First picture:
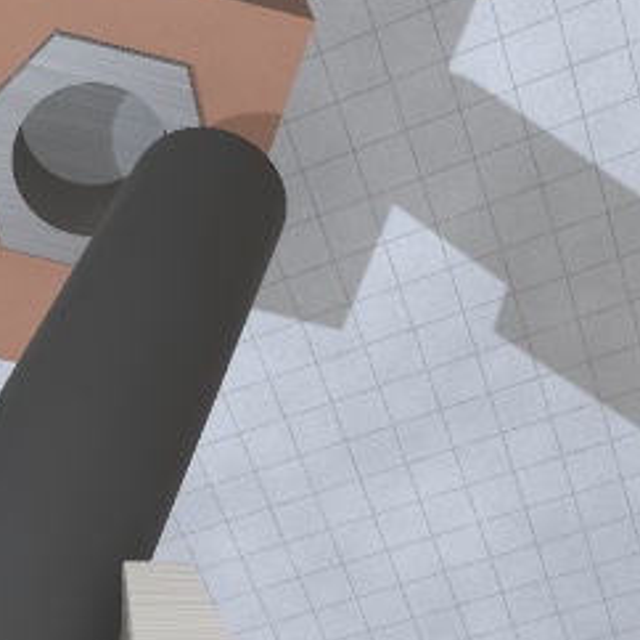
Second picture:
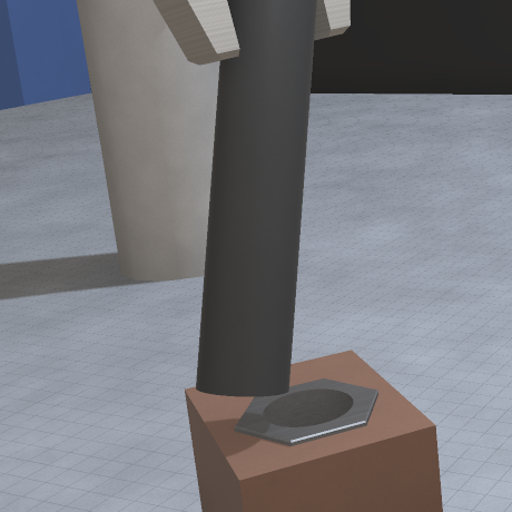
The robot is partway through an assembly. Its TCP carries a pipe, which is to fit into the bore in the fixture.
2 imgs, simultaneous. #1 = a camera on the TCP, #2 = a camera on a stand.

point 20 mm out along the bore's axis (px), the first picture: [88, 210]
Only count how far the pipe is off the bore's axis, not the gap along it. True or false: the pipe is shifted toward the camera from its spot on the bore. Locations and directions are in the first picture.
False
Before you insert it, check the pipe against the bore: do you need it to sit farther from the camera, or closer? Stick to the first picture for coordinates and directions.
Closer
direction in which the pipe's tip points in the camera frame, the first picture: [0.34, -0.59, 0.73]
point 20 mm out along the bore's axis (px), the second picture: [300, 338]
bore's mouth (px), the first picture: [90, 161]
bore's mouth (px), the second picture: [308, 407]
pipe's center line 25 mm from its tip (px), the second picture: [249, 293]
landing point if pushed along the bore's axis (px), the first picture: [202, 176]
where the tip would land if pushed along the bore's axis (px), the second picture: [247, 426]
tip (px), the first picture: [206, 202]
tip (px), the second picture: [242, 389]
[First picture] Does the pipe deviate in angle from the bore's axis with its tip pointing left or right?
right
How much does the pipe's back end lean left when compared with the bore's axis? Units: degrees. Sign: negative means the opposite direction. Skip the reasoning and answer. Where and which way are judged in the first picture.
16
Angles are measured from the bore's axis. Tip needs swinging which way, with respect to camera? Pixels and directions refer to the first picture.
Away from the camera.
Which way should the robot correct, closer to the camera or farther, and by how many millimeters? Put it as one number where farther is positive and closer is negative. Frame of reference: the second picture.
+5.8 mm
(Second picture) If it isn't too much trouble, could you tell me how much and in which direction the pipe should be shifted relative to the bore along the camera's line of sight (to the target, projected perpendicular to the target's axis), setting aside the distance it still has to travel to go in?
5.8 mm away from the camera
